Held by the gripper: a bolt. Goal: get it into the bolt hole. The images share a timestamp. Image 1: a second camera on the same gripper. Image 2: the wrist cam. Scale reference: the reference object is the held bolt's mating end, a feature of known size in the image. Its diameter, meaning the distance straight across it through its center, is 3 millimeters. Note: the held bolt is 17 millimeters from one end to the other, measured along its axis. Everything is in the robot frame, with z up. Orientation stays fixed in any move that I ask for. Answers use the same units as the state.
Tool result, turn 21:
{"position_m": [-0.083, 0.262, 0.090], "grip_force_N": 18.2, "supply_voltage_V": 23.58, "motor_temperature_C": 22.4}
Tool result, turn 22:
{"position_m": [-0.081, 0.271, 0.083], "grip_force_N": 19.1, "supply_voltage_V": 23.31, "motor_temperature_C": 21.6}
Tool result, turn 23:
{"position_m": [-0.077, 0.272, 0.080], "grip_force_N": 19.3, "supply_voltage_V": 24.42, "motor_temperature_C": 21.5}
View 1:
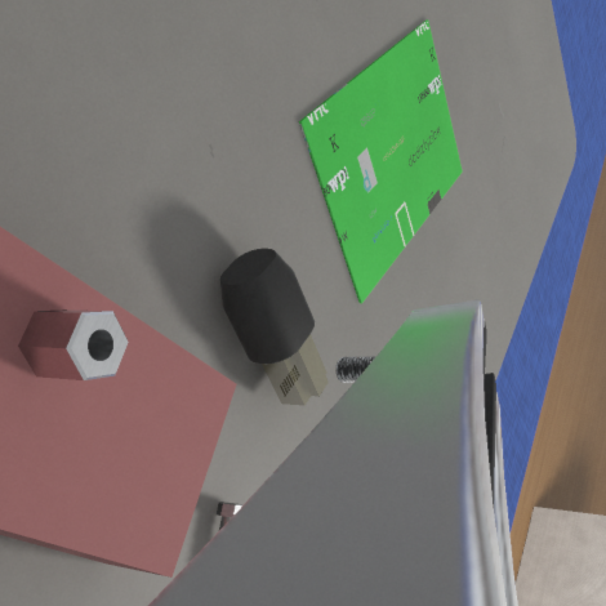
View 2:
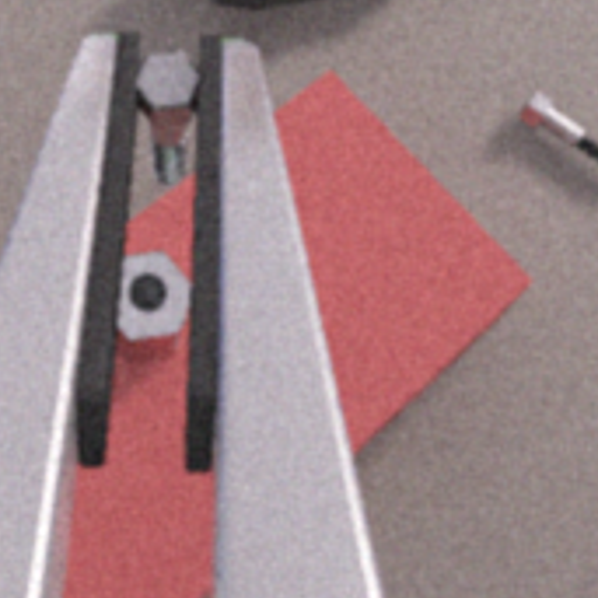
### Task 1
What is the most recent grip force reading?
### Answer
19.3 N

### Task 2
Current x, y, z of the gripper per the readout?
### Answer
[-0.077, 0.272, 0.080]
